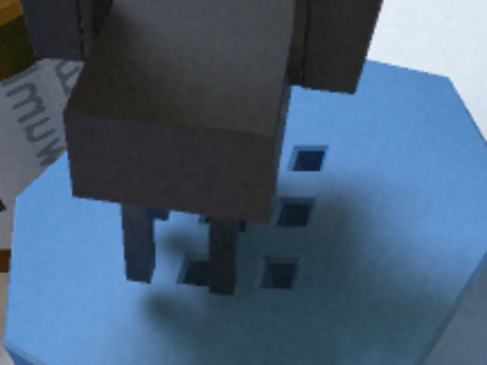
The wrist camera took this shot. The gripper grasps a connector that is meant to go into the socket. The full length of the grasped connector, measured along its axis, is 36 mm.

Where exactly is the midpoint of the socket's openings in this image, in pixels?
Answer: (256, 210)
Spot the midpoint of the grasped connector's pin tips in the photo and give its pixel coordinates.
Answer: (196, 216)
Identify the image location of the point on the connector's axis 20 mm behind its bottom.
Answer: (196, 120)
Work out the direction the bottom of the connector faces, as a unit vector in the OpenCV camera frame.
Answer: [0.00, 0.78, 0.63]
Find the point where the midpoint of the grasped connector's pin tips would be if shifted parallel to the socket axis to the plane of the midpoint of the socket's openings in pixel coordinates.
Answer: (201, 227)
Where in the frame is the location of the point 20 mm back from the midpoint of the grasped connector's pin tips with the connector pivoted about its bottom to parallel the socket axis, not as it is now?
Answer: (160, 117)
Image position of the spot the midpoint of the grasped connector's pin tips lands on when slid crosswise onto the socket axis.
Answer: (252, 199)
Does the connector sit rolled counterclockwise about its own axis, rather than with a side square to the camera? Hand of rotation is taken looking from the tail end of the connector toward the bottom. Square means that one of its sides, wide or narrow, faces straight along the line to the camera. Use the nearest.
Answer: no
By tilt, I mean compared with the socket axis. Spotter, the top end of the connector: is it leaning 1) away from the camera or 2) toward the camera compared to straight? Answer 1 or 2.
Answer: 2
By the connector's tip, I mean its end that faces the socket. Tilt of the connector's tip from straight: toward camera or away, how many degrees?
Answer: Away, 7°
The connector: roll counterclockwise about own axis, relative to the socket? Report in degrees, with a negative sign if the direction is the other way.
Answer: +5
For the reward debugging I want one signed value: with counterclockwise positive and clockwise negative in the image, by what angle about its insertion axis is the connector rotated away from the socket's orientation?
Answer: 5°
